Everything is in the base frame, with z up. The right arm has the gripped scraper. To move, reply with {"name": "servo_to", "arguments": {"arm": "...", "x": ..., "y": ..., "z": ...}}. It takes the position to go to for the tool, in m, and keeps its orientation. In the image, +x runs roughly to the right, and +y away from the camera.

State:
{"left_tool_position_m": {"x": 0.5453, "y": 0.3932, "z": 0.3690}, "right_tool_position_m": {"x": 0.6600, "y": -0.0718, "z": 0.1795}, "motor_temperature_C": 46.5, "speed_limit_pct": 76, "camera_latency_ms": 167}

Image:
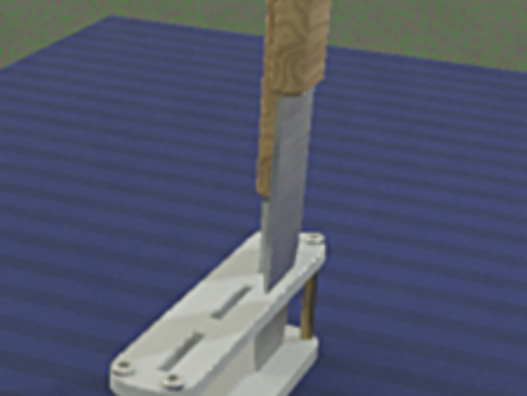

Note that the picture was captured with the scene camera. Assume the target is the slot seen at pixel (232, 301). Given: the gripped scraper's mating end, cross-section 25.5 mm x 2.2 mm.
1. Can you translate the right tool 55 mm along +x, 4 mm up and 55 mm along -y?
{"name": "servo_to", "arguments": {"arm": "right", "x": 0.7150, "y": -0.1268, "z": 0.1835}}
